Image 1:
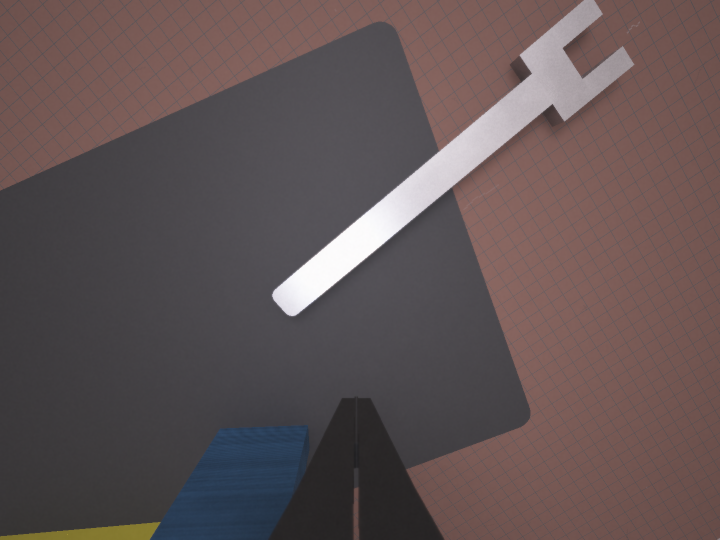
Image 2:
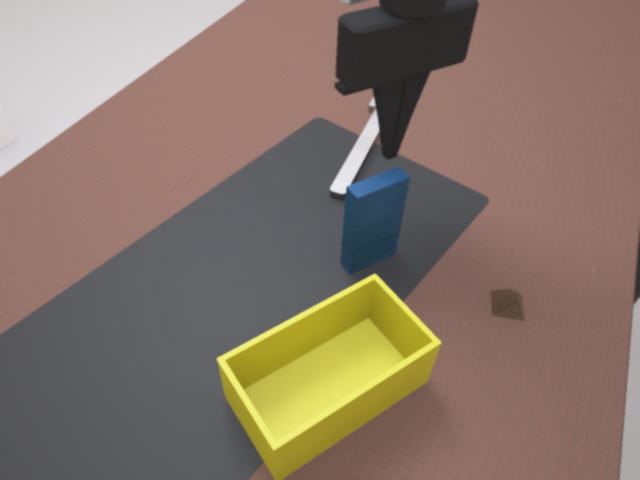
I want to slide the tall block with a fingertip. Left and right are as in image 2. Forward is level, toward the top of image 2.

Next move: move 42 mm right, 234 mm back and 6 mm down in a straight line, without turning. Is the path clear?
No
